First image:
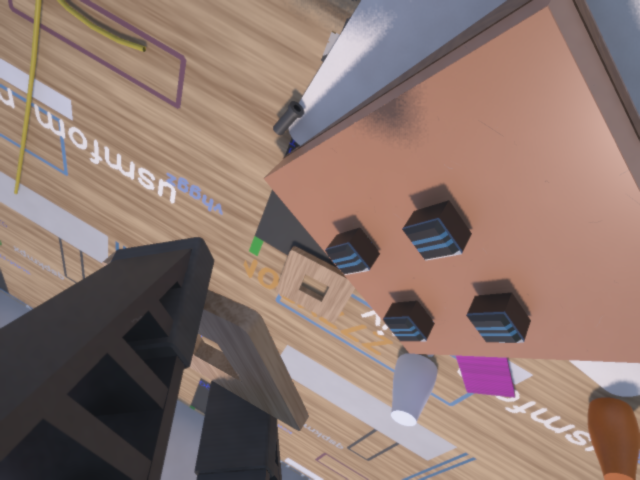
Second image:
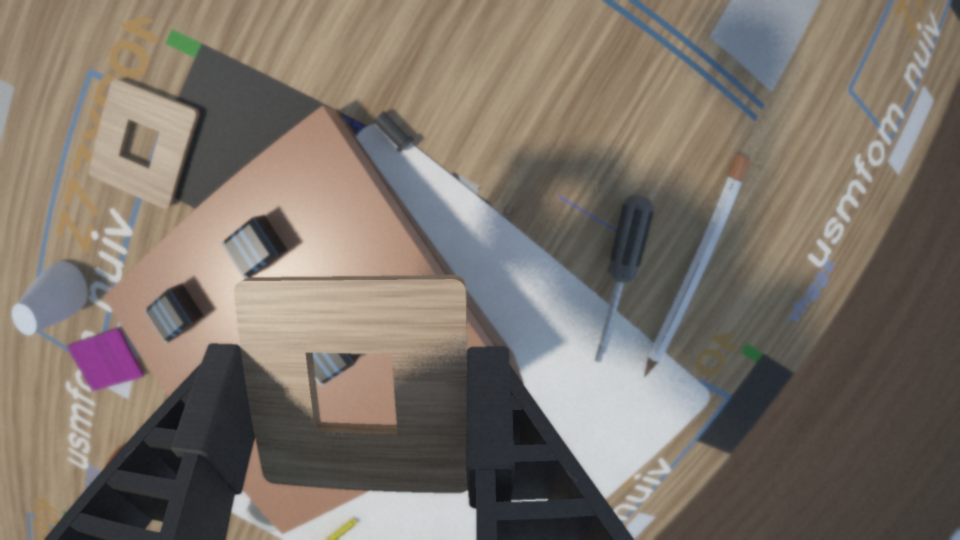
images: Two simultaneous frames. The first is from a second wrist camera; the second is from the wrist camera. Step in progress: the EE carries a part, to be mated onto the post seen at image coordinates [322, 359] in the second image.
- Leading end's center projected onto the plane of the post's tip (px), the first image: (363, 160)
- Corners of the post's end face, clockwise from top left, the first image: (406, 235), (434, 228), (453, 254), (424, 259)
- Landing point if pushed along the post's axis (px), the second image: (408, 297)
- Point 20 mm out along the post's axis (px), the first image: (409, 279)
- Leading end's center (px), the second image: (356, 386)
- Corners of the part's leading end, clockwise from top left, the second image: (241, 276), (466, 274), (470, 482), (270, 473)
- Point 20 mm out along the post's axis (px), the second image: (306, 378)
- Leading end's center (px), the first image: (216, 336)
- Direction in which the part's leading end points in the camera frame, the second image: [0.01, -0.18, 0.98]
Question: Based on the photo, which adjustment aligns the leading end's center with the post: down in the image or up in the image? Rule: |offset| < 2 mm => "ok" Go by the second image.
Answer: Down
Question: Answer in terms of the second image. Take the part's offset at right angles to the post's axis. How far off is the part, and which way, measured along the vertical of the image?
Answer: 25.7 mm toward the top
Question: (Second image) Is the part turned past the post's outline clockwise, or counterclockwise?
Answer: clockwise
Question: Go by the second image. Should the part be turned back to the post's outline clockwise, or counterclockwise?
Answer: counterclockwise
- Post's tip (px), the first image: (429, 244)
